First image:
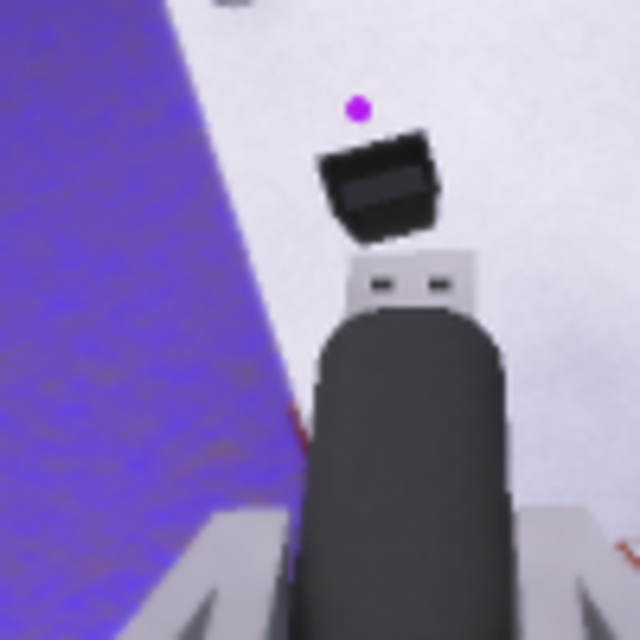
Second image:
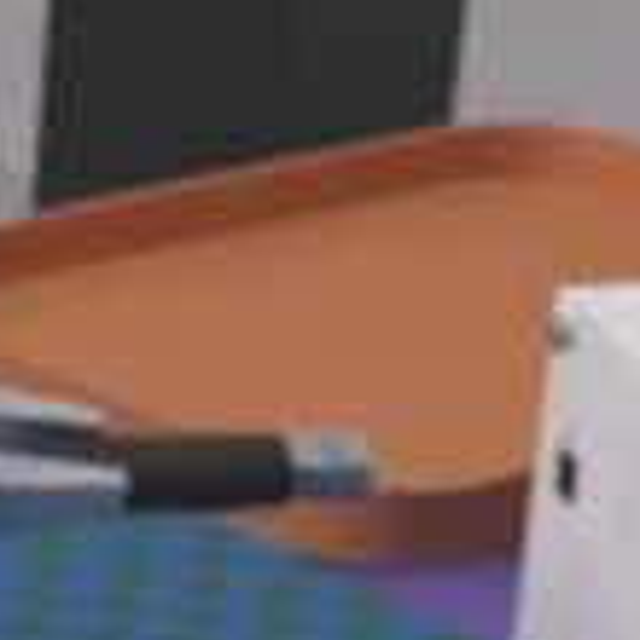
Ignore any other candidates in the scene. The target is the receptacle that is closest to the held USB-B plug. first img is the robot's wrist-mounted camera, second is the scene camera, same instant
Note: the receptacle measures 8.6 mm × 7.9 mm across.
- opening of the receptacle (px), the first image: (383, 190)
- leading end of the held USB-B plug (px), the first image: (413, 302)
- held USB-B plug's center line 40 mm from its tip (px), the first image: (402, 619)
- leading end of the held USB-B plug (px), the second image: (365, 468)
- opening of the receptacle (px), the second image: (566, 476)
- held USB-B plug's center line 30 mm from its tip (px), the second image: (160, 474)
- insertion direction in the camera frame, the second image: [1.00, -0.02, 0.08]
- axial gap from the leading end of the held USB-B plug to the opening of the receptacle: 31.1 mm
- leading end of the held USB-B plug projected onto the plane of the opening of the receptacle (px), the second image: (576, 464)
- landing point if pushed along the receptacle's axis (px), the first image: (408, 146)

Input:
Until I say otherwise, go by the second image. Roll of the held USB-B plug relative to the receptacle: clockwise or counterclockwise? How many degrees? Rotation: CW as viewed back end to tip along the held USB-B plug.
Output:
clockwise, 15°

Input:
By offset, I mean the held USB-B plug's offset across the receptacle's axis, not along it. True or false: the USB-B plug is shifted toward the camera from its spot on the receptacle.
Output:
True

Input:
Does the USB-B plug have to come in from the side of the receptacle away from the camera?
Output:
No

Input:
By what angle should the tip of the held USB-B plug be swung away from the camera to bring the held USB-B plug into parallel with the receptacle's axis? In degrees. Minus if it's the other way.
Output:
2

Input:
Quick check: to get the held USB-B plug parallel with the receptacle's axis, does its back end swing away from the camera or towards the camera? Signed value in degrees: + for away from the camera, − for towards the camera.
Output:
-2
